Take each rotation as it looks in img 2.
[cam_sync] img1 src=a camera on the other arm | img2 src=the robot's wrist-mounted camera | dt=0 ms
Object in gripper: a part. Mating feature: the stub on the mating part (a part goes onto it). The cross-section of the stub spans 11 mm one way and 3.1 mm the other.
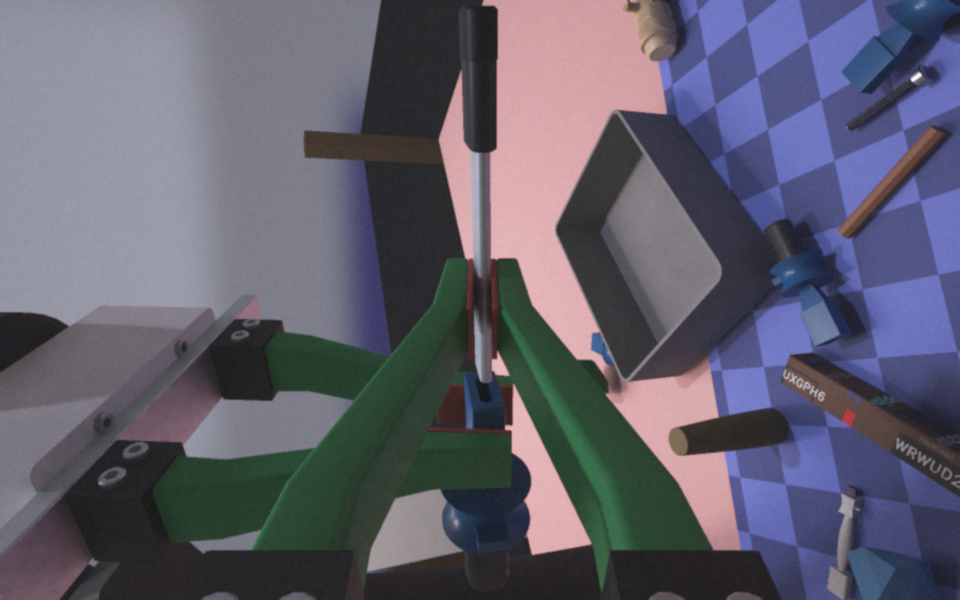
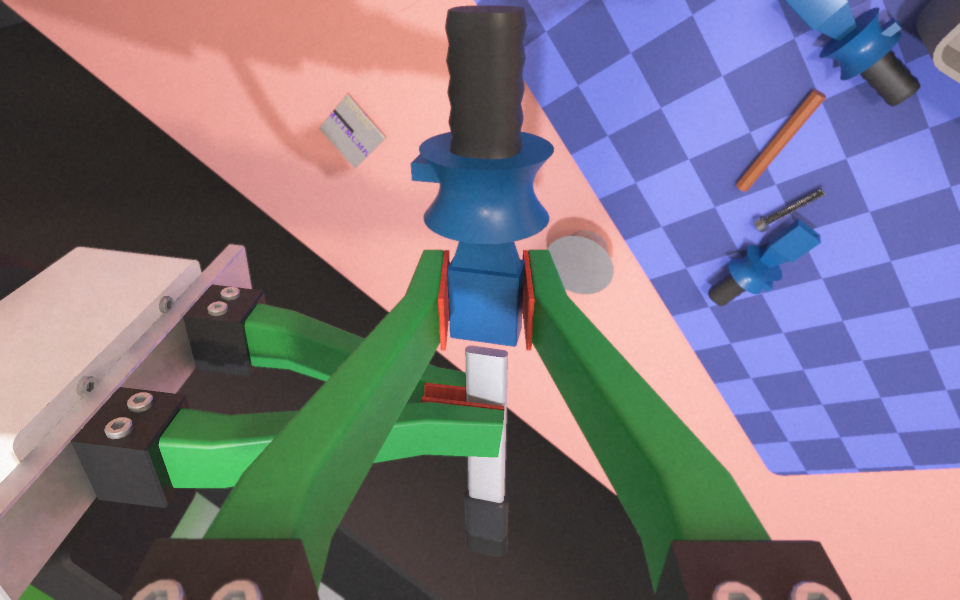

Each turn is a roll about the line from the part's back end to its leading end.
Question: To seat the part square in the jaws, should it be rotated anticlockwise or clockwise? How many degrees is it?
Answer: anticlockwise, 12.8°
